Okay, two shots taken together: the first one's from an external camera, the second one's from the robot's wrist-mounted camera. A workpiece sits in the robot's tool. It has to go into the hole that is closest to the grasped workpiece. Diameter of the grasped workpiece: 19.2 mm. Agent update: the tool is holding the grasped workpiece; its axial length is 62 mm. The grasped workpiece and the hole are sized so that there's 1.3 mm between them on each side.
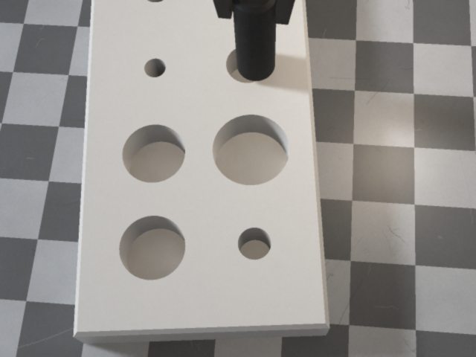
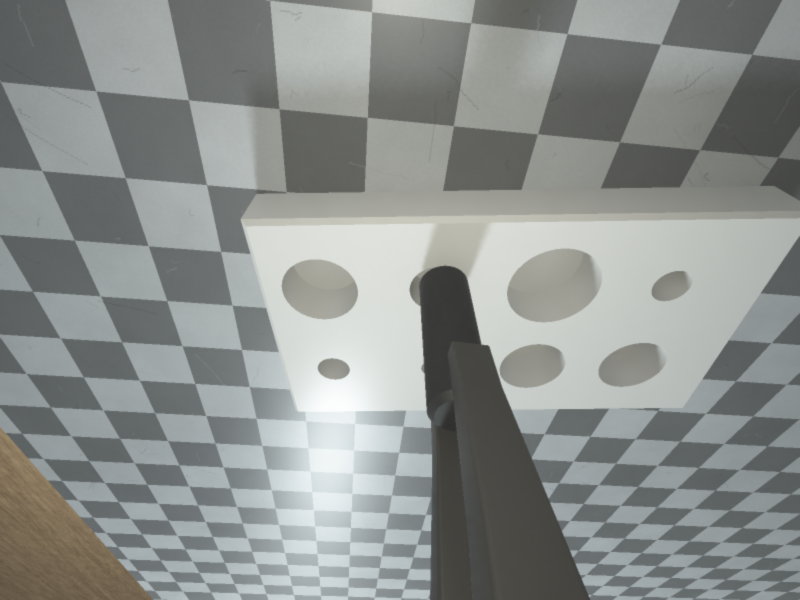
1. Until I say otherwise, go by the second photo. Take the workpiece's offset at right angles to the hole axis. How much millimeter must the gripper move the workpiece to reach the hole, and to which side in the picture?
2.9 mm to the left
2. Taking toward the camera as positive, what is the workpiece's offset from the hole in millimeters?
3.8 mm
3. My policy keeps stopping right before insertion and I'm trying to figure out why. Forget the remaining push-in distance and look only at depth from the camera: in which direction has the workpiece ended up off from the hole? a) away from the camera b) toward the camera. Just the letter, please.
b
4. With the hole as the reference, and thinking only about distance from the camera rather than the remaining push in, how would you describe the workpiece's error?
Closer to the camera than the target
